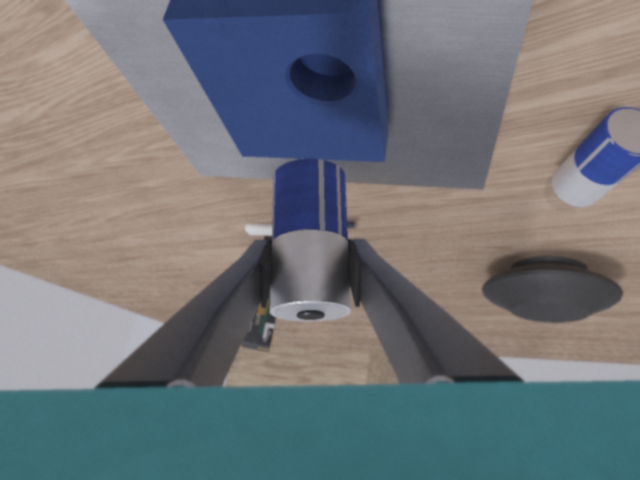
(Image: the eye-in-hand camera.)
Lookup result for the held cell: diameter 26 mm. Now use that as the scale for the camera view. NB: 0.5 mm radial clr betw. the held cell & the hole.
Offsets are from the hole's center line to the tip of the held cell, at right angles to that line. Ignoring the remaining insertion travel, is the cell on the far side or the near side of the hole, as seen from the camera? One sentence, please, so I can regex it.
It is on the near side.
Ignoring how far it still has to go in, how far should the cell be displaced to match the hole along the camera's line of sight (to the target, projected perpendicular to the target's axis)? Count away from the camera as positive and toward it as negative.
+2.0 mm
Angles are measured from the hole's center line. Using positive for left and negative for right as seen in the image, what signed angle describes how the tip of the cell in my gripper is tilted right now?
10°
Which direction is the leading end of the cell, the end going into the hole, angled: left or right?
left
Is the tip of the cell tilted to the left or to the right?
The tip is tilted to the left.
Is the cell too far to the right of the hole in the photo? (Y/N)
Y
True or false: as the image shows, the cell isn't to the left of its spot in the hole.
True
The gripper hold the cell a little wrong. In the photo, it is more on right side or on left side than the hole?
Right side
